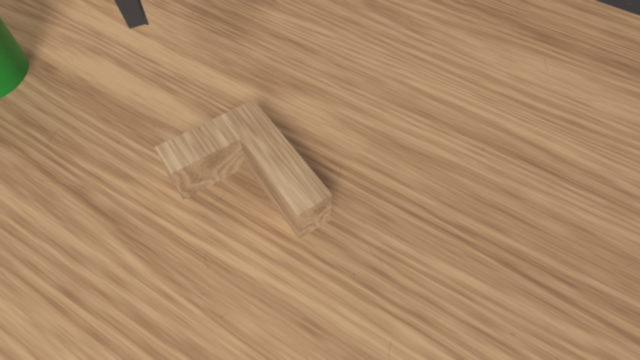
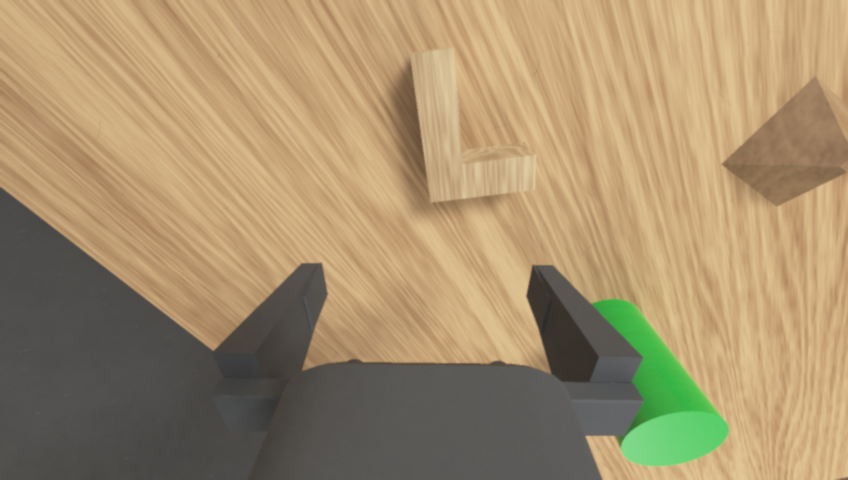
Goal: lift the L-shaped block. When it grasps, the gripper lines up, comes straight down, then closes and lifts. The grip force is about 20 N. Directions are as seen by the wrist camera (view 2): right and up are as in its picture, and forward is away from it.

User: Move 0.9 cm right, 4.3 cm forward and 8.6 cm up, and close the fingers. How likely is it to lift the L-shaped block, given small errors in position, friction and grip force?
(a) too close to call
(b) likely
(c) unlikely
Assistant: b
